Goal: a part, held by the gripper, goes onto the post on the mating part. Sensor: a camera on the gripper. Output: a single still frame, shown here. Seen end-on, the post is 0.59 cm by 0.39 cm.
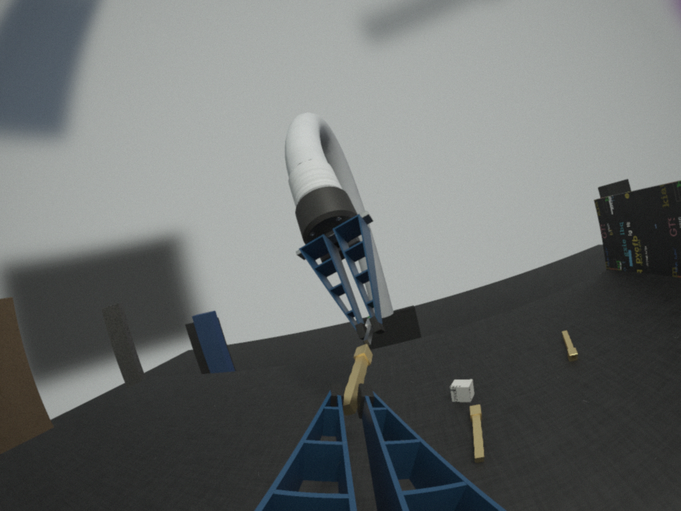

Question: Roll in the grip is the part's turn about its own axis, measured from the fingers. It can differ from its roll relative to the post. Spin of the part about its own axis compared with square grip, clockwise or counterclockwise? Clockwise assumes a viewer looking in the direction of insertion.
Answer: counterclockwise

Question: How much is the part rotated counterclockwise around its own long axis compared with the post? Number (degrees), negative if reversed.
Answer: 0.0
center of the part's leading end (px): (364, 351)
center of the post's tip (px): (366, 342)
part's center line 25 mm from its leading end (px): (360, 366)
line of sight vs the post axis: 25.5°
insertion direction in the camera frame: [0.20, -0.12, 0.97]
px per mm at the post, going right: 1.2
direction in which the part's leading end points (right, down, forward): [0.21, -0.12, 0.97]
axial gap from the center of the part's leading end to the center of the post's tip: 16.7 mm
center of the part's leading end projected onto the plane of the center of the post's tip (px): (367, 342)
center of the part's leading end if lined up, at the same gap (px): (364, 351)
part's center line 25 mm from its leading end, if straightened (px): (360, 366)
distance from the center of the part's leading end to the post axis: 0.1 mm
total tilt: 0.4°
